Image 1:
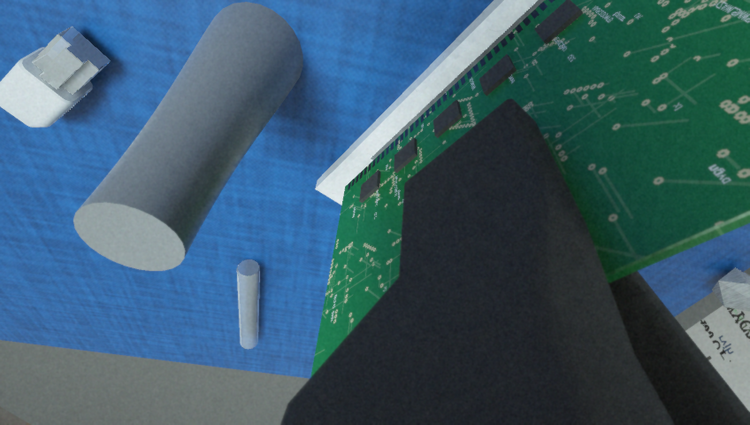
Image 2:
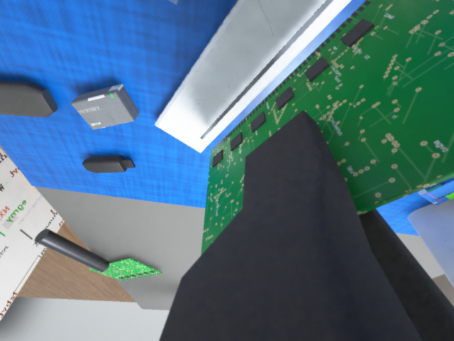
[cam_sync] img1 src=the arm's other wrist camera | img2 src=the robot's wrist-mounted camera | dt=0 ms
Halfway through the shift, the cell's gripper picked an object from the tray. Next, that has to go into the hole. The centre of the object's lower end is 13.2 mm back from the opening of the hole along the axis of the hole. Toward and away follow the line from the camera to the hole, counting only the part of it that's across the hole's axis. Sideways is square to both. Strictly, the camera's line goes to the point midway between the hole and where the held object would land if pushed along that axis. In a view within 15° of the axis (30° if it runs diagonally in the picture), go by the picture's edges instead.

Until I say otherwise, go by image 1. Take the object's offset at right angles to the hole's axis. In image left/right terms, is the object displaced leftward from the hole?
Yes

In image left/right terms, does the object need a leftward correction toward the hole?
No

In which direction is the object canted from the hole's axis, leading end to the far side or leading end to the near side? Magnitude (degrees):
far side, 1.2°

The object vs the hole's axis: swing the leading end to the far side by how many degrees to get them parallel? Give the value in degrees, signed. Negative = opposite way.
-1.2

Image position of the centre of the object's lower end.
(457, 85)

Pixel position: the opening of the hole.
(480, 59)

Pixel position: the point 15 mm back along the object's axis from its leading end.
(463, 114)

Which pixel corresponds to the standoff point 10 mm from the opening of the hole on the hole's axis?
(486, 75)

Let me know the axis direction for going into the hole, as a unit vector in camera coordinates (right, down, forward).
[0.04, -0.70, 0.71]

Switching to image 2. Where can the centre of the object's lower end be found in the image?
(274, 91)

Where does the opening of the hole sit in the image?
(254, 81)

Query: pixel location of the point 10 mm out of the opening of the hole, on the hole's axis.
(255, 90)

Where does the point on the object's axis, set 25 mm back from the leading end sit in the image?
(284, 123)

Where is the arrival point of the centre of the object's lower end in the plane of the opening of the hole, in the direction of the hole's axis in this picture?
(270, 79)

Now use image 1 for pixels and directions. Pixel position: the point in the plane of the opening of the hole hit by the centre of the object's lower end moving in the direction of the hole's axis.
(451, 63)

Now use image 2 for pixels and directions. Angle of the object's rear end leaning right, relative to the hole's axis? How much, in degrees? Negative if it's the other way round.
0.5
